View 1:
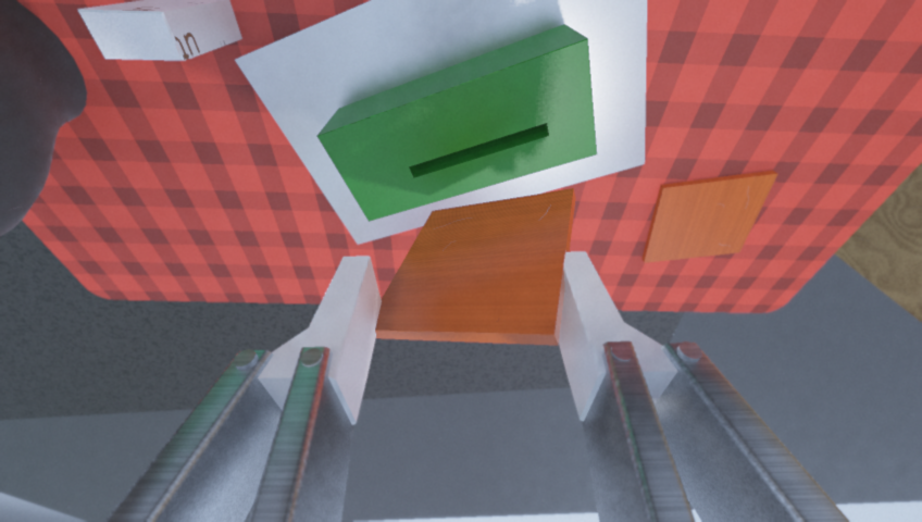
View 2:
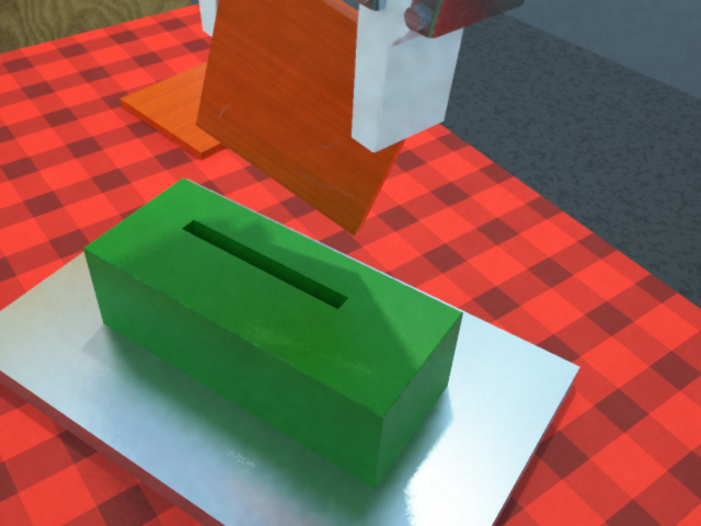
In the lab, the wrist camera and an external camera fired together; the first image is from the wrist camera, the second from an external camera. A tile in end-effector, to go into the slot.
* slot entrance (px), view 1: [476, 151]
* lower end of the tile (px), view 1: [497, 204]
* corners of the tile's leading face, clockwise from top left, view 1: [432, 210], [573, 187], [575, 197], [436, 218]
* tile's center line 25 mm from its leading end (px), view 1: [483, 243]
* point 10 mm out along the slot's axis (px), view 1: [477, 161]
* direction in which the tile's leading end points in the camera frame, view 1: [0.29, -0.69, 0.67]
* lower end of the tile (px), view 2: [277, 176]
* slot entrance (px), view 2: [261, 261]
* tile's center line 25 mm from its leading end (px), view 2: [296, 120]
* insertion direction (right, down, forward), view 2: [-0.04, 0.73, 0.69]
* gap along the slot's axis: 2.40 cm
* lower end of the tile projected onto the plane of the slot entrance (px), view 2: [279, 233]
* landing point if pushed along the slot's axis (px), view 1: [493, 177]
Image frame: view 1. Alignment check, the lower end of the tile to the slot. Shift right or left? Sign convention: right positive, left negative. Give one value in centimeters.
-0.59
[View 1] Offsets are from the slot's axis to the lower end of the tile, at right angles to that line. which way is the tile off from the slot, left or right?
right
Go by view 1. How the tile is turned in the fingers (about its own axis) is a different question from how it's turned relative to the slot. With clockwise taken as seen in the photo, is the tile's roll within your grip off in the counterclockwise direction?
Yes
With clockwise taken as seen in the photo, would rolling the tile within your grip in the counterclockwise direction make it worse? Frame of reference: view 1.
Yes
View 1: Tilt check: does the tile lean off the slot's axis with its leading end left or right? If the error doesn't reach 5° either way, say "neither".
right
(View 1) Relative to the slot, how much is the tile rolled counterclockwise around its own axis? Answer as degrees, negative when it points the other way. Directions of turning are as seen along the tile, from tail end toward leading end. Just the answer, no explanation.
3.1
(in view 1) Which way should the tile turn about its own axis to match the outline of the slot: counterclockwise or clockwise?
clockwise
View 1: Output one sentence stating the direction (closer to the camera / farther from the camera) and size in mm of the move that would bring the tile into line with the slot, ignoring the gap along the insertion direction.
Move it 13.7 mm closer to the camera.
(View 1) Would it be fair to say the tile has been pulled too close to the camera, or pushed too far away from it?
pushed
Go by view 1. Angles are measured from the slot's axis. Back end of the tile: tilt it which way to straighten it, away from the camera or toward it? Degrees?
Toward the camera, 2.1°
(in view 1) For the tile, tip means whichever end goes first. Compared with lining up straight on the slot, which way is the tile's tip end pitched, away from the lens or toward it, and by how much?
Toward the lens, 2.1°
